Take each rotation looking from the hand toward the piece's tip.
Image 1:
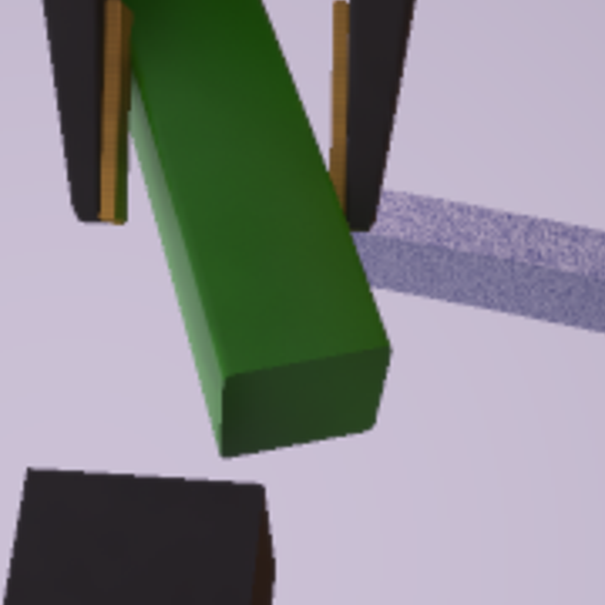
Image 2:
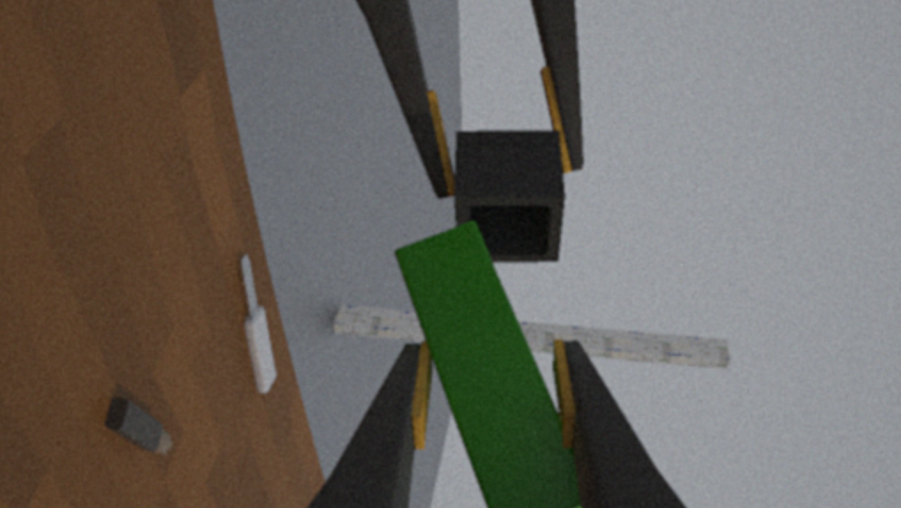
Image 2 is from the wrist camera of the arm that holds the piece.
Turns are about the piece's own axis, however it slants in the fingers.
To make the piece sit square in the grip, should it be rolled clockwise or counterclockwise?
Clockwise
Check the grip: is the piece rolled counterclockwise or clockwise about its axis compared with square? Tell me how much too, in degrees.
6.3° counterclockwise
